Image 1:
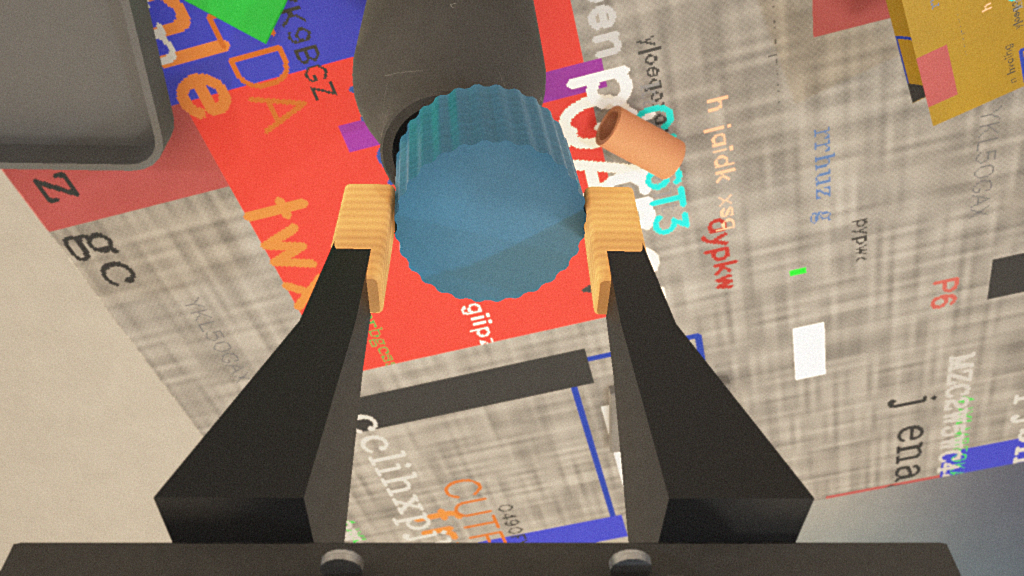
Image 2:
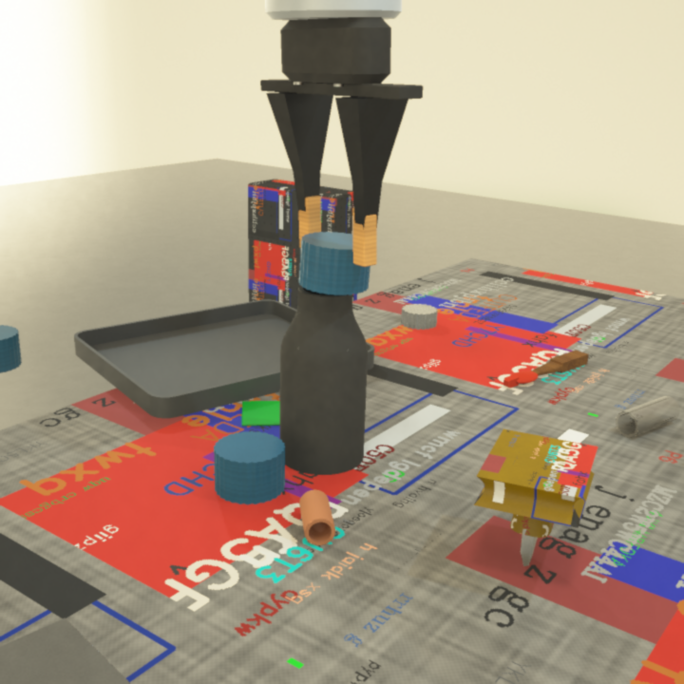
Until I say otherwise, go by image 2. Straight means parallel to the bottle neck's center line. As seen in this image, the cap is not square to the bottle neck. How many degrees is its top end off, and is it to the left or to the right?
3 degrees, to the right
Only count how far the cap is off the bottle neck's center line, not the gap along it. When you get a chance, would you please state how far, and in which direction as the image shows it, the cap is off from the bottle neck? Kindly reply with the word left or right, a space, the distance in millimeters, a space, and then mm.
right 4.5 mm
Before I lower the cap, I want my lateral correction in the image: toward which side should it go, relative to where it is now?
The left.
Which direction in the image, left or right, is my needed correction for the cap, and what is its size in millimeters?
Left, 4.5 mm
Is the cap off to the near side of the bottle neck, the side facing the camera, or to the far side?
near
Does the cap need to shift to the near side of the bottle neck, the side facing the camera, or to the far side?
far
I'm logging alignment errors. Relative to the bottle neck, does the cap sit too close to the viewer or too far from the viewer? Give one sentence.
It sits too close to the viewer.
